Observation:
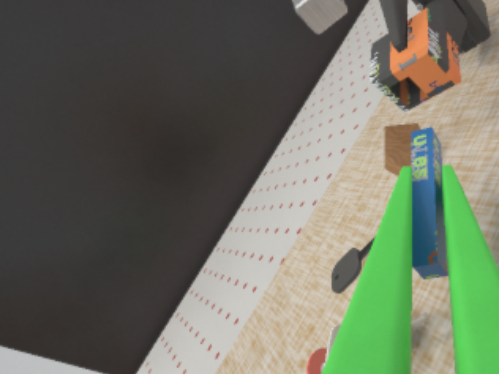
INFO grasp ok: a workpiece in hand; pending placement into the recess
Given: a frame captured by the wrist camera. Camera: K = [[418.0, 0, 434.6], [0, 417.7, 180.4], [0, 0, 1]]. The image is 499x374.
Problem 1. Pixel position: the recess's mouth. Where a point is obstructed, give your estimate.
[408, 92]

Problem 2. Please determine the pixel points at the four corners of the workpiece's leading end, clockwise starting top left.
[411, 131], [432, 126], [441, 144], [421, 149]

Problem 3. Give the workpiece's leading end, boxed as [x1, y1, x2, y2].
[411, 126, 441, 149]

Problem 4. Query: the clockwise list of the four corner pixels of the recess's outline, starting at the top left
[387, 88], [408, 76], [428, 96], [408, 107]

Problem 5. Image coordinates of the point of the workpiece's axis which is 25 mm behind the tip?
[427, 178]

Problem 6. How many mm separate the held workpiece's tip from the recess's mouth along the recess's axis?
18.1 mm

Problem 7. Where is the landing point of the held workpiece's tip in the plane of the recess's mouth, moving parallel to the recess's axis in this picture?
[425, 112]

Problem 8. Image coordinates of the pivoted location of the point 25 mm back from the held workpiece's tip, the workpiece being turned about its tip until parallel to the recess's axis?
[427, 178]

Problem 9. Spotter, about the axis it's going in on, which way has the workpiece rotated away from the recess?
Clockwise

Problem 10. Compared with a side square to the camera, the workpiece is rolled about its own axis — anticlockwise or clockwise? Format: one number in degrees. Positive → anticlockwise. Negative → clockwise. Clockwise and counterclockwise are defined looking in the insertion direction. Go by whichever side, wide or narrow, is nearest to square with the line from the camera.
+18

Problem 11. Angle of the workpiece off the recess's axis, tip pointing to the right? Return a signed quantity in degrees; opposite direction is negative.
0

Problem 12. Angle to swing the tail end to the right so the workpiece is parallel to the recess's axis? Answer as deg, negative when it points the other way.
0

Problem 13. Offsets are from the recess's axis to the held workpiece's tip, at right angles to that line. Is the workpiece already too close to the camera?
No

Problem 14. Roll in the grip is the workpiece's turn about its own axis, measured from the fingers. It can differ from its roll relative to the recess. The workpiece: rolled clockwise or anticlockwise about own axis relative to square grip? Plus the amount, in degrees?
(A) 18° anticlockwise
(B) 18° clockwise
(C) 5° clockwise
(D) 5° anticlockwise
A

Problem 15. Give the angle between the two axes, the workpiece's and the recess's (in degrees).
0°
